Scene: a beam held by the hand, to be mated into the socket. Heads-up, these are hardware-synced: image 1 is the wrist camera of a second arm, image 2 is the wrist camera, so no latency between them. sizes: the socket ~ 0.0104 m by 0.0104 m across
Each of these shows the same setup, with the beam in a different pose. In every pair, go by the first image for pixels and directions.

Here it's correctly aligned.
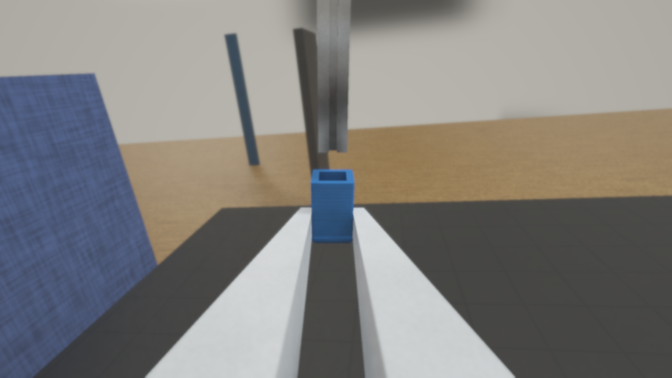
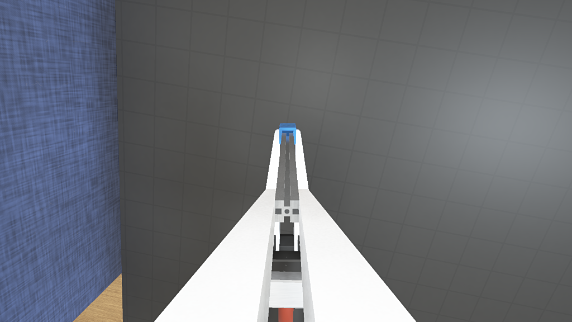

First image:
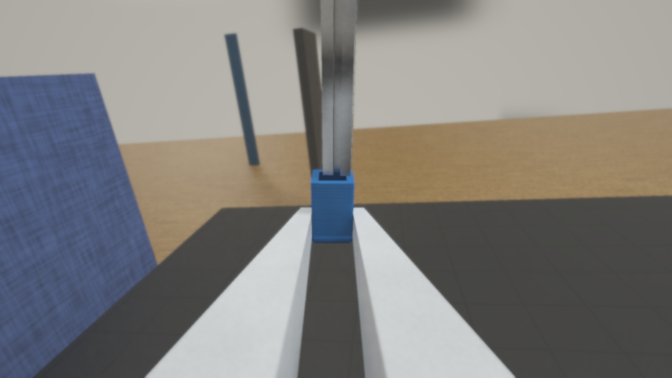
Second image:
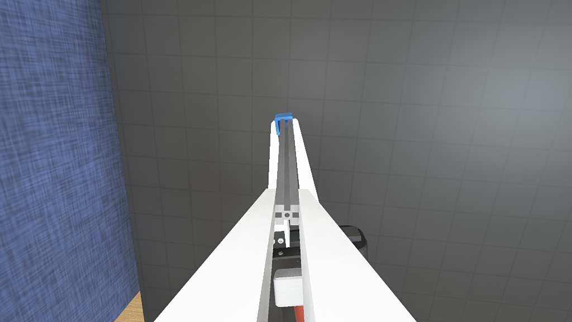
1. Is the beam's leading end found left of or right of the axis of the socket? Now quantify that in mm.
right, 2 mm
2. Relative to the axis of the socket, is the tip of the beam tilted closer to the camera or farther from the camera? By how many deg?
farther, 6 deg
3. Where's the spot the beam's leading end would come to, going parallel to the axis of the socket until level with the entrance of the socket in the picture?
(337, 174)
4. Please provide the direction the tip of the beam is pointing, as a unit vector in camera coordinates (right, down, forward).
[-0.01, 0.89, 0.46]

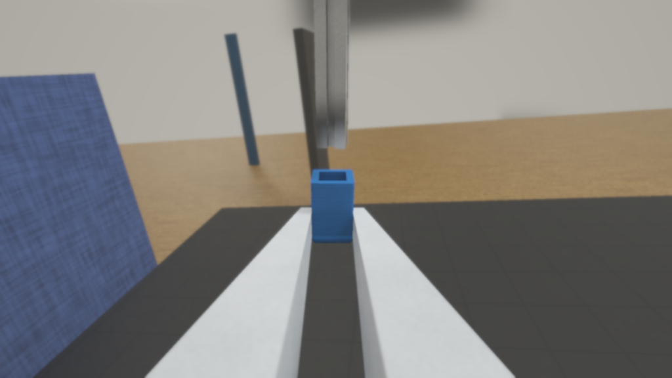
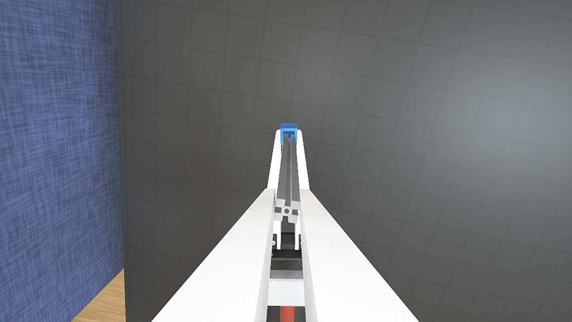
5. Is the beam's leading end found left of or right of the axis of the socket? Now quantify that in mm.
0 mm
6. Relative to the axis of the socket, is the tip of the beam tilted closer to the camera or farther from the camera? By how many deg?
closer, 2 deg
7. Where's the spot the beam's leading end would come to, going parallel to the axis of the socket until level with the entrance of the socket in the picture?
(332, 176)
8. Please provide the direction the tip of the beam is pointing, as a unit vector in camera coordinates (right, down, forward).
[0.00, 0.94, 0.34]
